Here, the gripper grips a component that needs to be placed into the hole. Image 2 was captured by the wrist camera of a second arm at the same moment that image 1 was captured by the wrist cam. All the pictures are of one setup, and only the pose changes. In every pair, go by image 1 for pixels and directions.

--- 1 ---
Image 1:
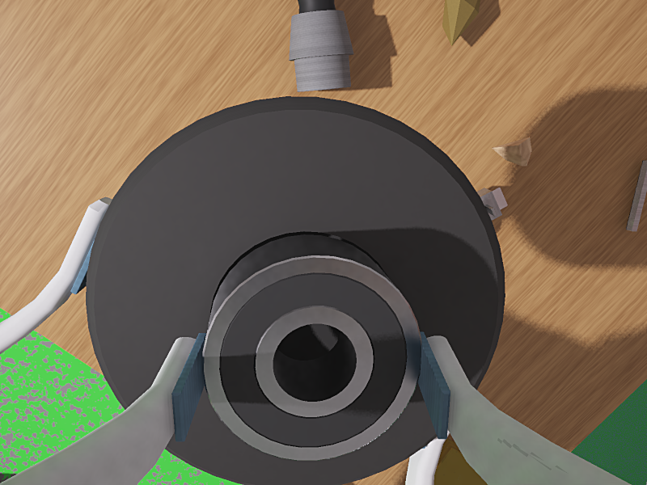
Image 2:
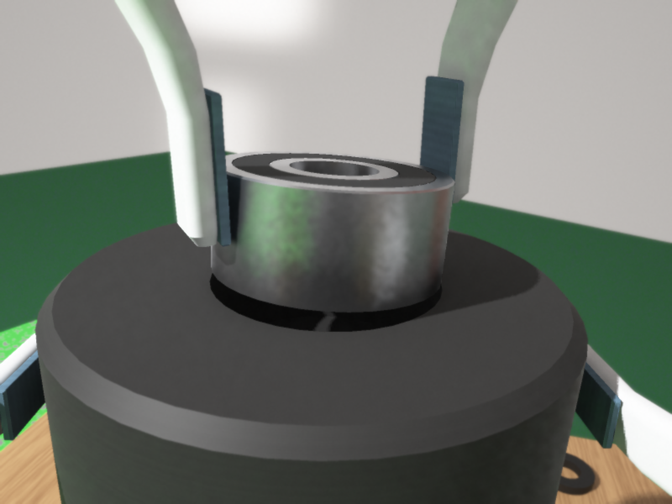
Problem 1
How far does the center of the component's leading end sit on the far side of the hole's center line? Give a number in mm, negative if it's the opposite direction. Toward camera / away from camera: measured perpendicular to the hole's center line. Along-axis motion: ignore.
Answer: 0.0

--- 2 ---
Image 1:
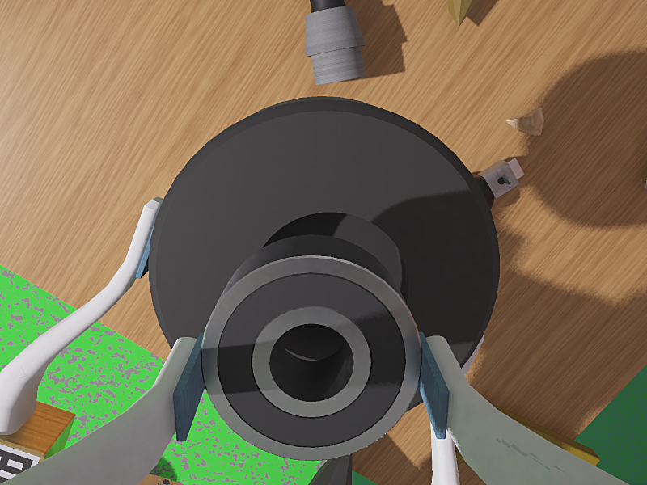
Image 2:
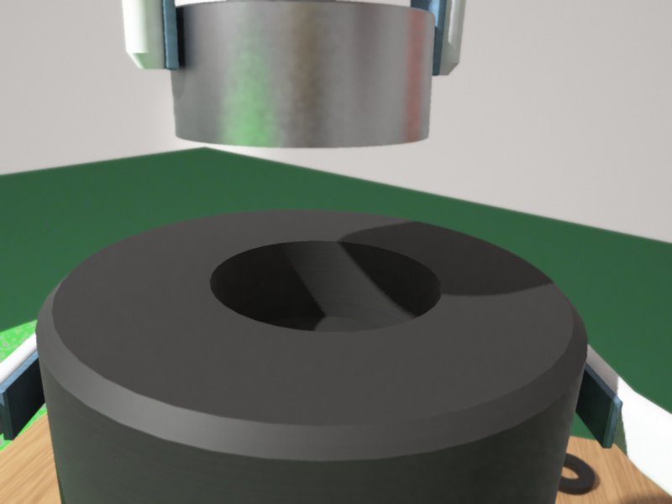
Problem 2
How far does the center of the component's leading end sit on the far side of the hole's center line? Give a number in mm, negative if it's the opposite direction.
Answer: -1.4

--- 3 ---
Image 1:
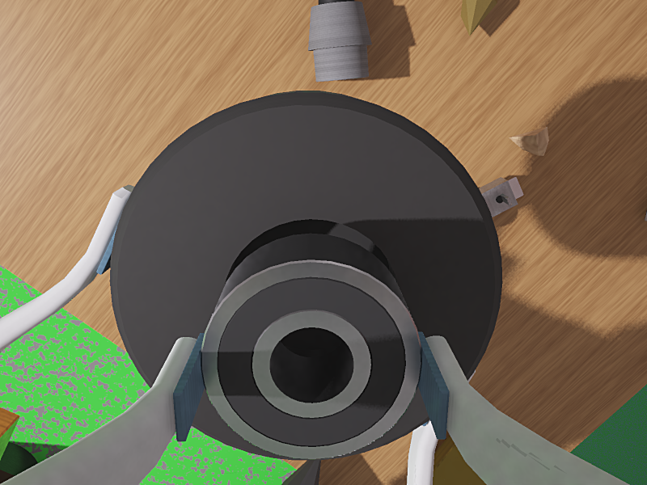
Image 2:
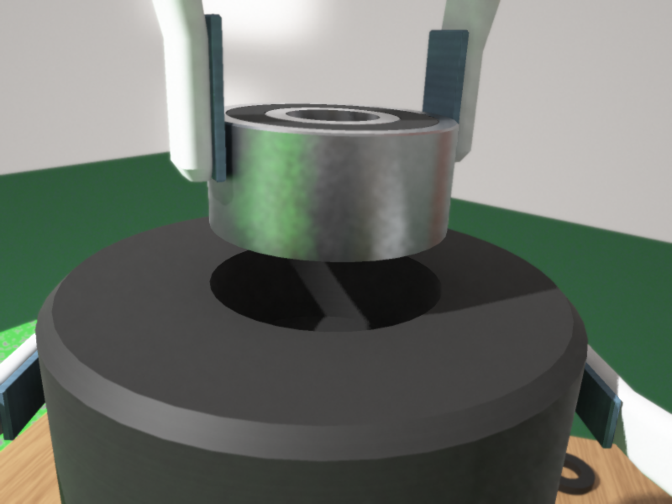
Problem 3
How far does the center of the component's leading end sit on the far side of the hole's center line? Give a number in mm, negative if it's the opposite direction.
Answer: 0.0

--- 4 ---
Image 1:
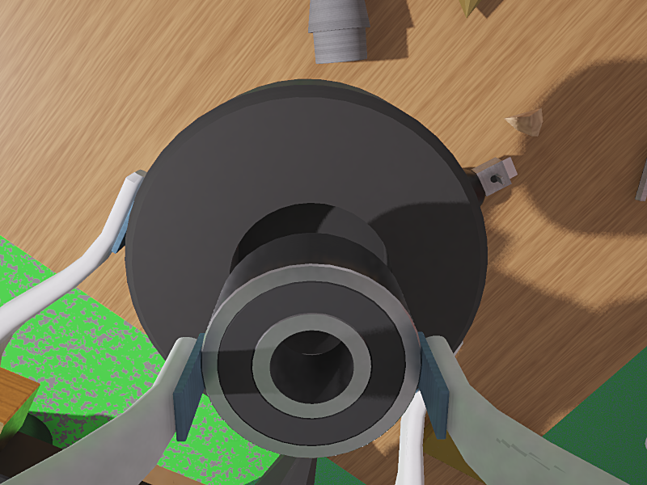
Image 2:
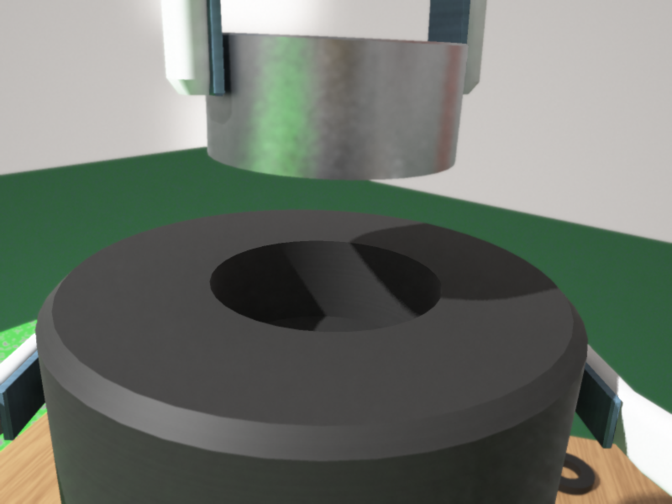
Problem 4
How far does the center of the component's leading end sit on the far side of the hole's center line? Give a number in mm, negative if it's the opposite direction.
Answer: 0.0

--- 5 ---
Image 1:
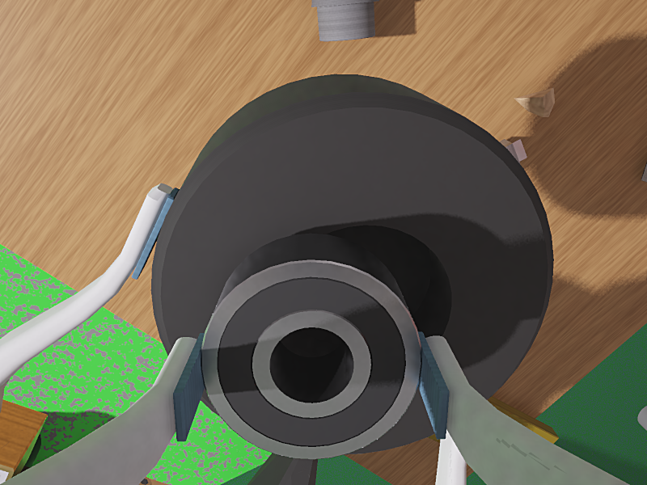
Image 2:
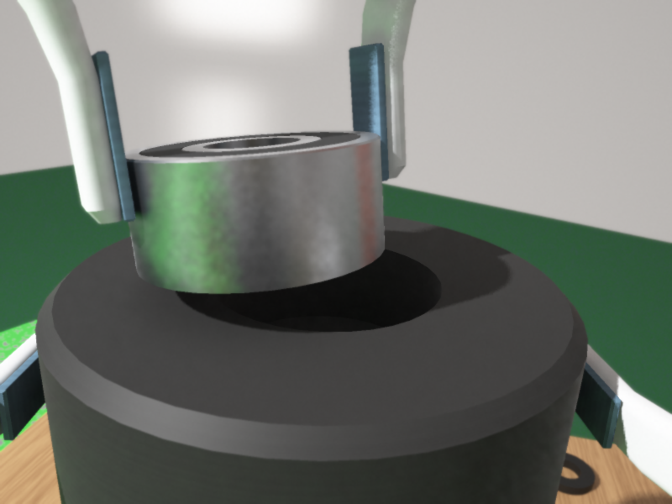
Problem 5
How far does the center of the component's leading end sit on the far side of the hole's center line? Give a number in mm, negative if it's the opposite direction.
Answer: -2.7

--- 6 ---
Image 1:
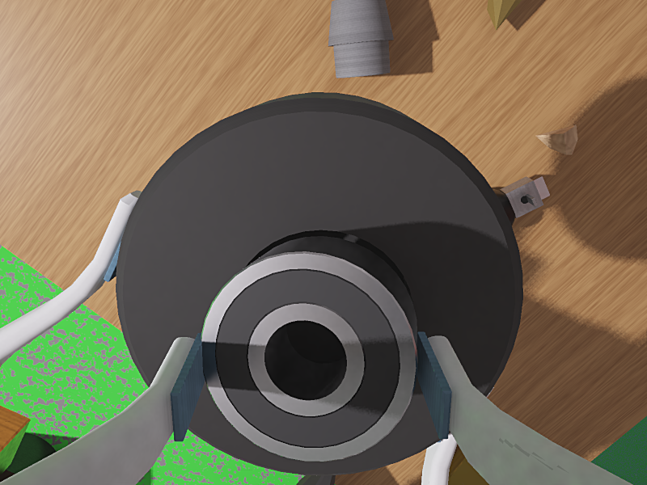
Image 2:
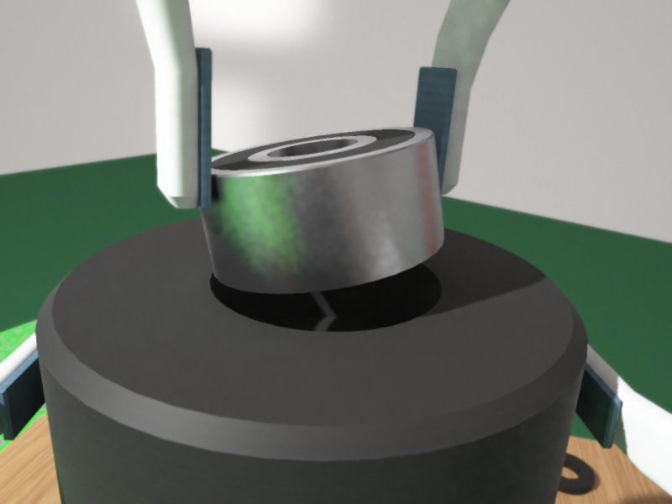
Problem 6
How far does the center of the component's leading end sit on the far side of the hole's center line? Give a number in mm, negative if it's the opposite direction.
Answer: -0.1
